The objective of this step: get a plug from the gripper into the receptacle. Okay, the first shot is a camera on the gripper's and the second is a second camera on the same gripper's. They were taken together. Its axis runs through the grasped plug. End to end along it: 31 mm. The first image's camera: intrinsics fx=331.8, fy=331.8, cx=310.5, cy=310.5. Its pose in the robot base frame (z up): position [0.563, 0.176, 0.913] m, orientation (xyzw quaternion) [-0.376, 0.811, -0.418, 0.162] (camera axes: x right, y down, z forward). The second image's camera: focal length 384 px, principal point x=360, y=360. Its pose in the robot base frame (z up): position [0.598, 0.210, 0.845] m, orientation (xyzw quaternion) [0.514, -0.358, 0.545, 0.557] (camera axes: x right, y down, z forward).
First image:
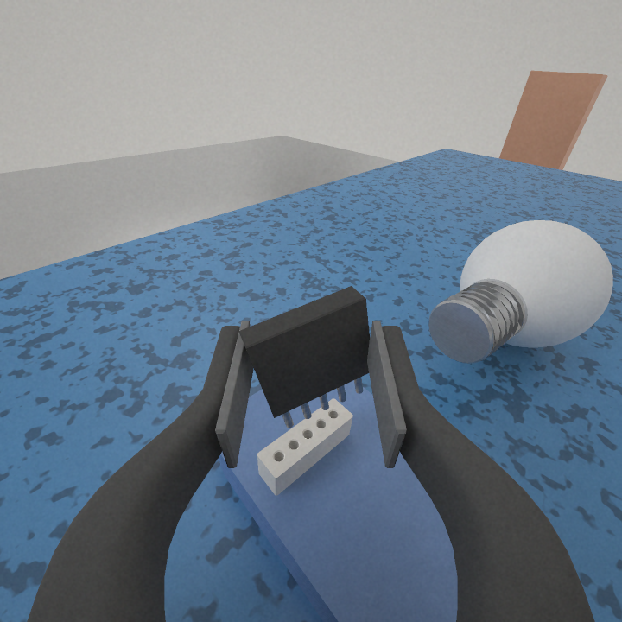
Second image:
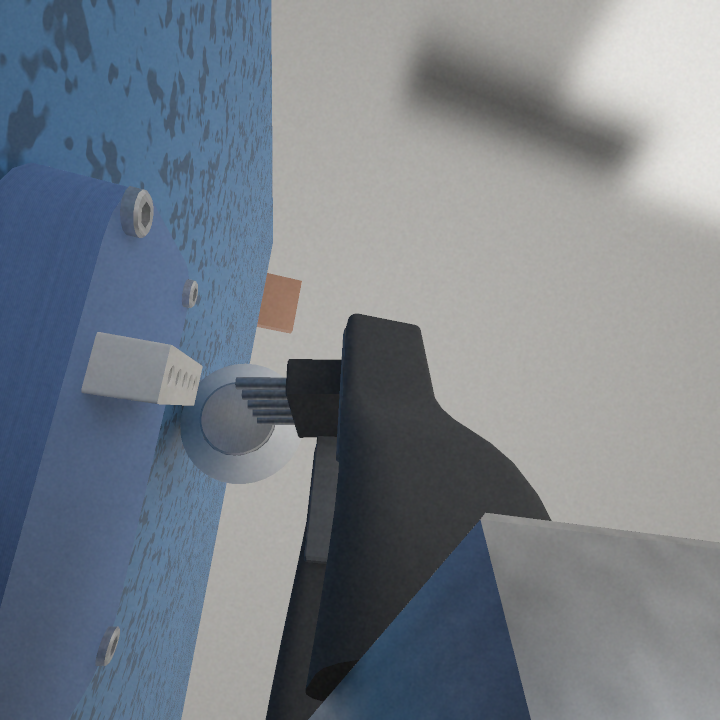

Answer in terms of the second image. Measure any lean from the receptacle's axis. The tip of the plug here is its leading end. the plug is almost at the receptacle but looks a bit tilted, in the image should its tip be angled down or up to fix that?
its tip should be angled up.

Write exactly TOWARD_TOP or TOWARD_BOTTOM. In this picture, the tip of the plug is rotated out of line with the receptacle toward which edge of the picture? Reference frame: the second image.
TOWARD_BOTTOM

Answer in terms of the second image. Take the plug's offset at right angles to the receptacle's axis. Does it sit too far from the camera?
Yes.

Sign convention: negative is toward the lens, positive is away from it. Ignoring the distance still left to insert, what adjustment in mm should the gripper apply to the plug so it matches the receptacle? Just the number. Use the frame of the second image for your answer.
-3

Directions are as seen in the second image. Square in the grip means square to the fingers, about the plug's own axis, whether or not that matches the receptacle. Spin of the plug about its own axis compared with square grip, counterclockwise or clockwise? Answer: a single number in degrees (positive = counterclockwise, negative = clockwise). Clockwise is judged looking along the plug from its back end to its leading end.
24

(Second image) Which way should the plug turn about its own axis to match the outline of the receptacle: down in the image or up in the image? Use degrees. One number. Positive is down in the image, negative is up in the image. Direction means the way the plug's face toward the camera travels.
18

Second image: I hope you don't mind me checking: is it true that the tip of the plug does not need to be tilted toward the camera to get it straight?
No

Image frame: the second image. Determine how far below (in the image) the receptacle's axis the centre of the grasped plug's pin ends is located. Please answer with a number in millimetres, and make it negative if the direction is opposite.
2

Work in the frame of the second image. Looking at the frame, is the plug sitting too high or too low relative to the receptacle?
Too low
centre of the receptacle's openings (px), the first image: x=308, y=433
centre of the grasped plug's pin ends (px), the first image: x=325, y=407
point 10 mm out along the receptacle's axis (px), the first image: x=309, y=411
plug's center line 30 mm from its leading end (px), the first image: x=303, y=318
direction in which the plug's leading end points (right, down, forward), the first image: [0.18, 0.79, 0.59]
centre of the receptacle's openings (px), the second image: x=184, y=381
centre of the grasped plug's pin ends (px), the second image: x=248, y=403
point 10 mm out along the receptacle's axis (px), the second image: x=243, y=390
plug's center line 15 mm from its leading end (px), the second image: x=328, y=404
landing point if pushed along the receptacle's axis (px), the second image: x=185, y=394
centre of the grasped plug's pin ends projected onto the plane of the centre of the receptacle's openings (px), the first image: x=322, y=432

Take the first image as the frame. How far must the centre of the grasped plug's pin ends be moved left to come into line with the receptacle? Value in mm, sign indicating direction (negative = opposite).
4
